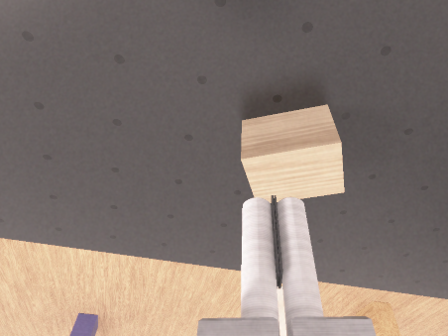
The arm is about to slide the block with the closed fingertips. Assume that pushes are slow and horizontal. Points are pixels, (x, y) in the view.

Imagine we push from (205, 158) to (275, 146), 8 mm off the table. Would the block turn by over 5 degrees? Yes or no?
No
